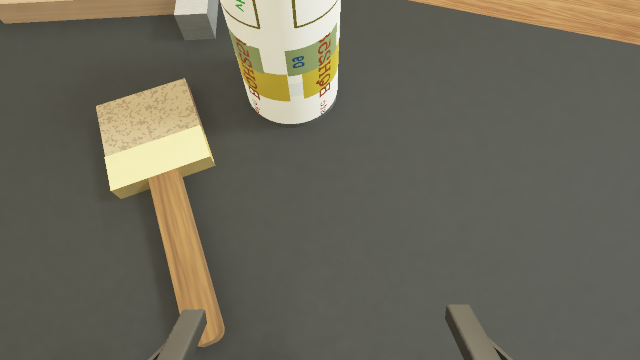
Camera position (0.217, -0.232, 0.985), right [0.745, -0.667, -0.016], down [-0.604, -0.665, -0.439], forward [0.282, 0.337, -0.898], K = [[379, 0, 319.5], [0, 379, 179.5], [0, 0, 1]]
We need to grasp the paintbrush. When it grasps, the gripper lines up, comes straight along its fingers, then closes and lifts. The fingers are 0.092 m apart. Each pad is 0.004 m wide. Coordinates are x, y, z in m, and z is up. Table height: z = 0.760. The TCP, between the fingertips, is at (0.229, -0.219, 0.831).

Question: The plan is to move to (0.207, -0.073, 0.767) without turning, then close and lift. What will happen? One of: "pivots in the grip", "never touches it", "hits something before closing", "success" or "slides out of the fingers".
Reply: success

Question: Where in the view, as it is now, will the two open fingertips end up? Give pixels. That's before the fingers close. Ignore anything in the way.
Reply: (80, 175) and (221, 172)

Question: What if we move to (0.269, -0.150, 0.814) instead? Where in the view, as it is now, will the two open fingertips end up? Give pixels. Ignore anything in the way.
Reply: (206, 160) and (384, 157)

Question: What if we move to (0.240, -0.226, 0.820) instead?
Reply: (244, 313) and (467, 309)

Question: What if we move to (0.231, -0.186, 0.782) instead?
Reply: (201, 275) and (374, 272)

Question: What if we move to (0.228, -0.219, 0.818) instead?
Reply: (213, 320) and (435, 316)

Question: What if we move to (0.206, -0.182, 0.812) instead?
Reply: (129, 292) and (335, 289)

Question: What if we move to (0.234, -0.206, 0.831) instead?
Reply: (198, 282) and (427, 278)

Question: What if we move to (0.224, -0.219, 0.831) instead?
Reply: (197, 324) and (437, 320)
